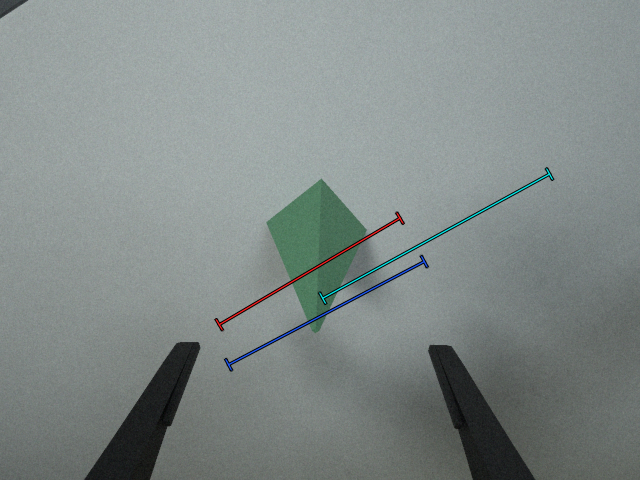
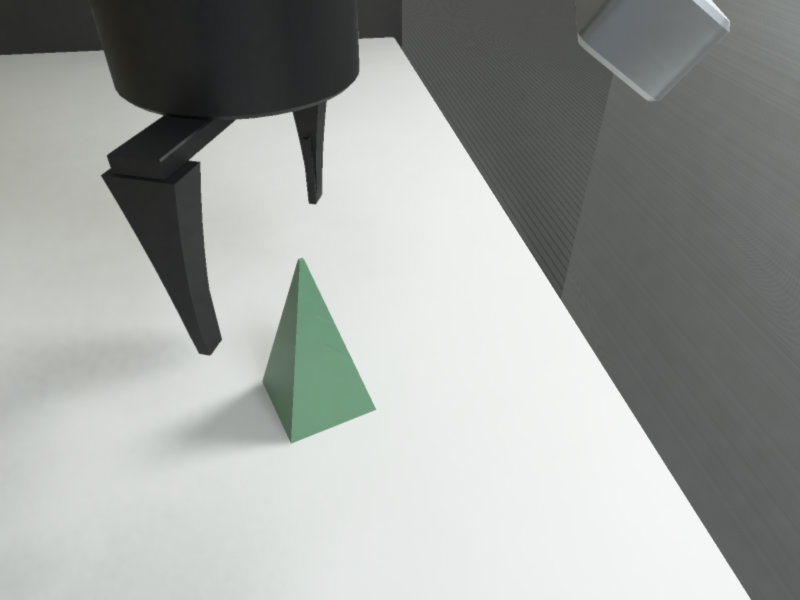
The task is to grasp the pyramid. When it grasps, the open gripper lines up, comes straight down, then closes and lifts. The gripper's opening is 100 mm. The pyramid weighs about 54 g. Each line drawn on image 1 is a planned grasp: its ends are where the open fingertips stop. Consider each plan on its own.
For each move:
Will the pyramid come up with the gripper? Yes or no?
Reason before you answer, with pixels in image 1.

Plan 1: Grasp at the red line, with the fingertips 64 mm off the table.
Open fingertips: [219, 324] and [399, 218]
Way in: clear.
Between the pads: nothing. They close 5 mm to the side of it.
Answer: No

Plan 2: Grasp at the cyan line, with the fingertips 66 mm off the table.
Open fingertips: [322, 298] and [549, 174]
Way in: a finger hits the pyramid at [317, 328].
Answer: No
